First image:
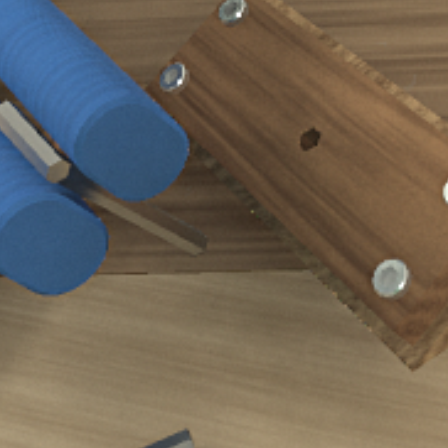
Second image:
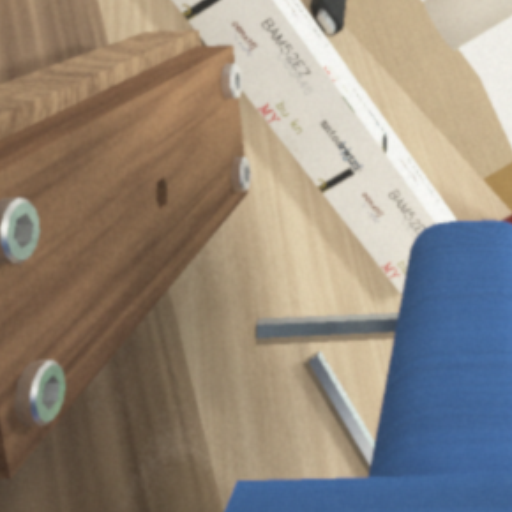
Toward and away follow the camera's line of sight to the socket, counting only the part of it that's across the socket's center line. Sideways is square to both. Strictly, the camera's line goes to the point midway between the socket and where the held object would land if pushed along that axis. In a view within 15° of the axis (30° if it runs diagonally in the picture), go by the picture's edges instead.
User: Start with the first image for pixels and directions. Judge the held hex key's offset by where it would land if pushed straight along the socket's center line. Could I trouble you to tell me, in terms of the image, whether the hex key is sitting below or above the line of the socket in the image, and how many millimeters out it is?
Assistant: Below, 24.4 mm
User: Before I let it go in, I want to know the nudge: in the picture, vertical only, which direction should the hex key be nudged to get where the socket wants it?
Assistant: Up
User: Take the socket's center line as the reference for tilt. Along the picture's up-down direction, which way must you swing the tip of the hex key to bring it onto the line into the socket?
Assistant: Downward
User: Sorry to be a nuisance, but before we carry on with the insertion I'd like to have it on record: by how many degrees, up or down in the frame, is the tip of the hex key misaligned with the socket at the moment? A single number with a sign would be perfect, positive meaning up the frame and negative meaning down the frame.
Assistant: +3°
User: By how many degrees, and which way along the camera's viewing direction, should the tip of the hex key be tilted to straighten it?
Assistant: 8° toward the camera
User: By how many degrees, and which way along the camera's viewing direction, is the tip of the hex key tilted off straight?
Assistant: 8° away from the camera
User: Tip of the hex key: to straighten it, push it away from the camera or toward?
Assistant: Toward
